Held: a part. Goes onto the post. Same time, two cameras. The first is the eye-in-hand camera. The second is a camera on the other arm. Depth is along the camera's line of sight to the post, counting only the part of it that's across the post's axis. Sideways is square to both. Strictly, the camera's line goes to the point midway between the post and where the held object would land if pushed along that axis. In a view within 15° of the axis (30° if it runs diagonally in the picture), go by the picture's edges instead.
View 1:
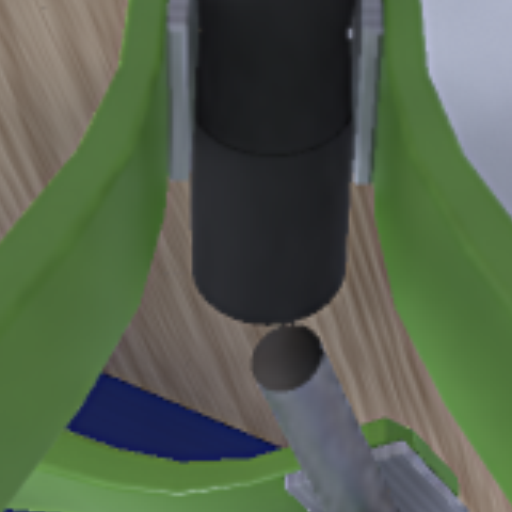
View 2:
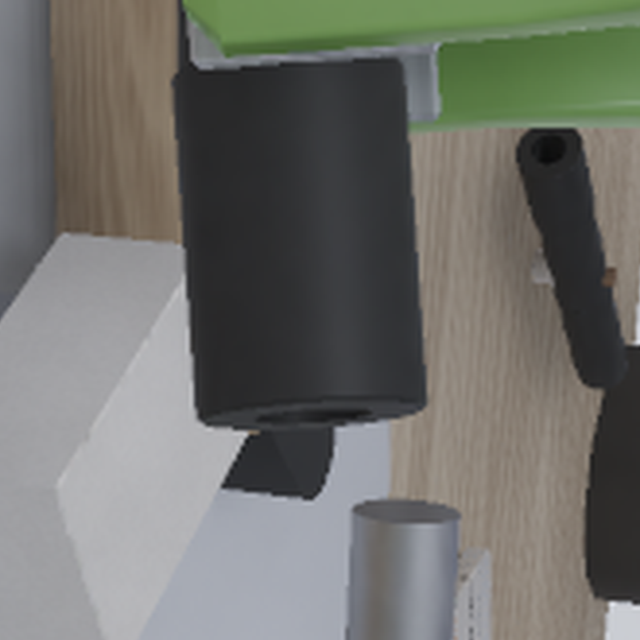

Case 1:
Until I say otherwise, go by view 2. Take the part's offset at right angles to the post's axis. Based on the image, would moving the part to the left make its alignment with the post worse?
Yes
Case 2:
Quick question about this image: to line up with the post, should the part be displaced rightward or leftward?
It should be displaced rightward.
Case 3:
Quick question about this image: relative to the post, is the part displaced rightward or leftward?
It's displaced leftward.
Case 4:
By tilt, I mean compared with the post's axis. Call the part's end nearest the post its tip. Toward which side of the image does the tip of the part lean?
Right
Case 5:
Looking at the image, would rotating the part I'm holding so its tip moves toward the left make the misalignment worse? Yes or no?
No
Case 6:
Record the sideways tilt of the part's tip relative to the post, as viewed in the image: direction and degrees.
Right, 7°
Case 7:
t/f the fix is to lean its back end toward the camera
true
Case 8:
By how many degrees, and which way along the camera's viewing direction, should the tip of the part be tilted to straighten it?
17° away from the camera
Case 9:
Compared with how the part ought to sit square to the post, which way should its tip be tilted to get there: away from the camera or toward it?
Away from the camera
